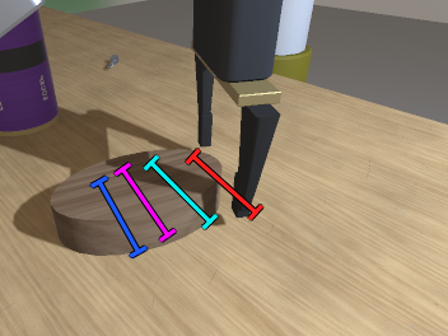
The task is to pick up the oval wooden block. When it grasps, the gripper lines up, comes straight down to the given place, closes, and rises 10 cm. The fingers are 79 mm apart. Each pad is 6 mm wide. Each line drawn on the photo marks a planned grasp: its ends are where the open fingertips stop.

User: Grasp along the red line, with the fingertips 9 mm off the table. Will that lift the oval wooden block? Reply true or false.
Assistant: false
